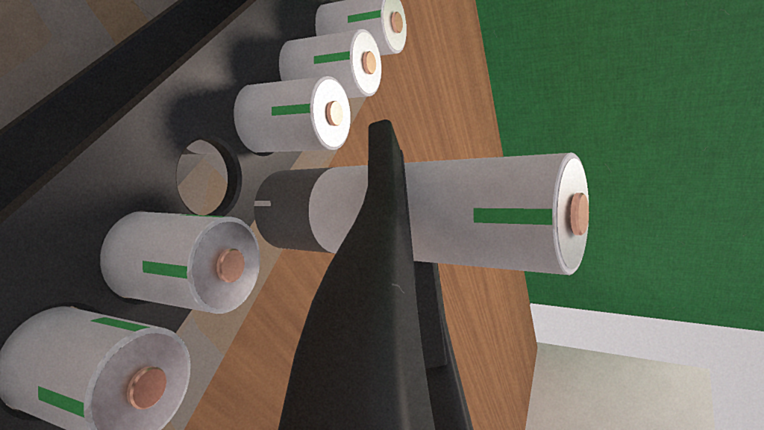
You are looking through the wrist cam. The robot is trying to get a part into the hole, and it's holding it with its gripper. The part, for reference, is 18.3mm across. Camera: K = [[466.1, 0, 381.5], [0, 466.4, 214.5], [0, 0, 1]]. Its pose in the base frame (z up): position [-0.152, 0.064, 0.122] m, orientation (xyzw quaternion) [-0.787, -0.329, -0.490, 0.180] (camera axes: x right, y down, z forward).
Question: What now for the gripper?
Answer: Swing the part's tail end 10° away from the camera, pivoting on its tip. Shift the part 7 mm up in the image and 5 mm towards the camera. Then push it straight in.

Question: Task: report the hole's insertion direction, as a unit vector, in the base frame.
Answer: [0.00, 0.00, -1.00]

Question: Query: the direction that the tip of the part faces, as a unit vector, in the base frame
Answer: [0.15, 0.11, -0.98]

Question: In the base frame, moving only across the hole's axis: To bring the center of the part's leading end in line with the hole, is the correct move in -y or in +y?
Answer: +y
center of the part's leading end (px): [285, 209]
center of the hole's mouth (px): [211, 178]
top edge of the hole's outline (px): [212, 139]
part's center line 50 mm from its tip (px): [482, 212]
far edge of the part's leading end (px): [313, 209]
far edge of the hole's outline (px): [239, 179]
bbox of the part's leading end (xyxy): [253, 170, 313, 248]
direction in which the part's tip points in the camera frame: [-0.79, -0.02, 0.61]
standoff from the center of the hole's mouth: 19 mm
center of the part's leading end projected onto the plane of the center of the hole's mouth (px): [225, 207]
